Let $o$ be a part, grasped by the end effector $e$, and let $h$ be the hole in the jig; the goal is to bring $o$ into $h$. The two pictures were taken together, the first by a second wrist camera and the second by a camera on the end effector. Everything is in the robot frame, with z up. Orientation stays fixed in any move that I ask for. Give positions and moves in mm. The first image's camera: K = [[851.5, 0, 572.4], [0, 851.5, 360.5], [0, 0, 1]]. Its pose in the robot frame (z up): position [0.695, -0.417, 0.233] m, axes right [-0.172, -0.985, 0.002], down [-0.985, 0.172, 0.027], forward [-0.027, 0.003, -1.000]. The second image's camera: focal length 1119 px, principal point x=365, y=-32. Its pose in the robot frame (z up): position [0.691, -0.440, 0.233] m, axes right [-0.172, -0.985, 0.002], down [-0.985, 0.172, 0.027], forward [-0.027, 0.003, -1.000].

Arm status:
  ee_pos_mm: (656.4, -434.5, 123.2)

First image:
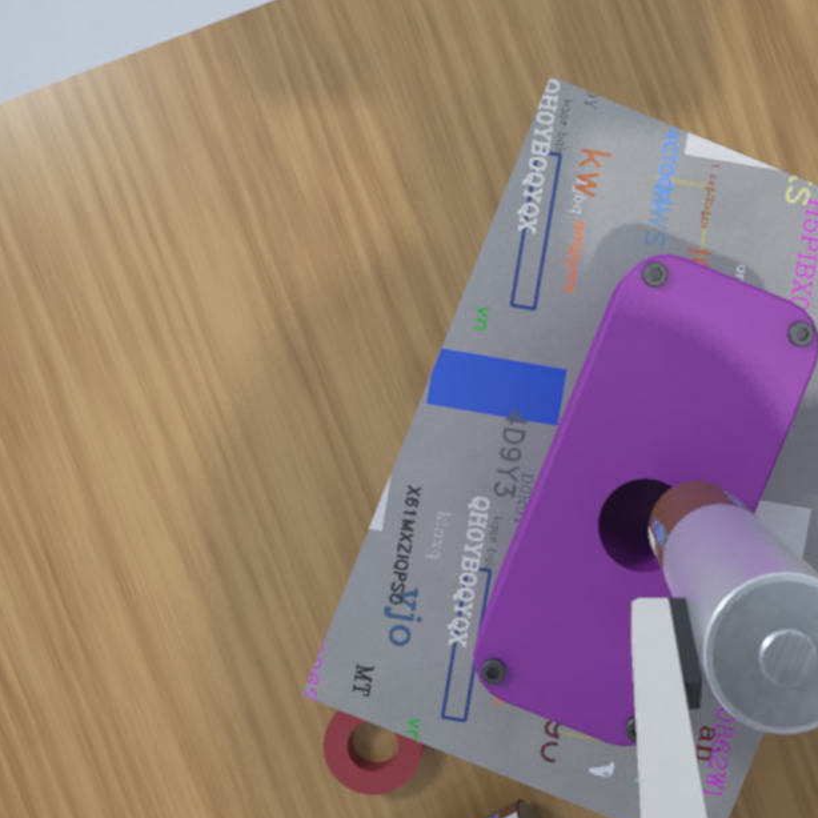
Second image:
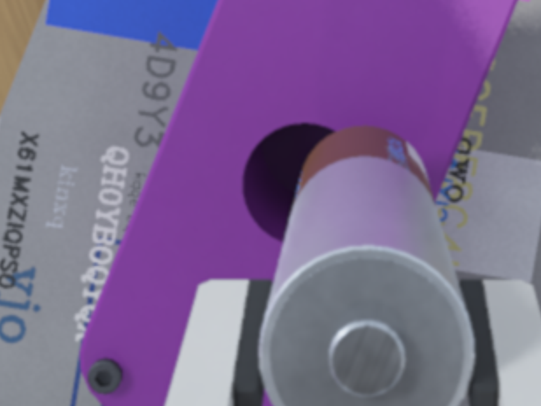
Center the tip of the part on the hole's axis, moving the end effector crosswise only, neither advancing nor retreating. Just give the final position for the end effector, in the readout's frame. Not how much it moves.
(656.5, -425.4, 123.2)
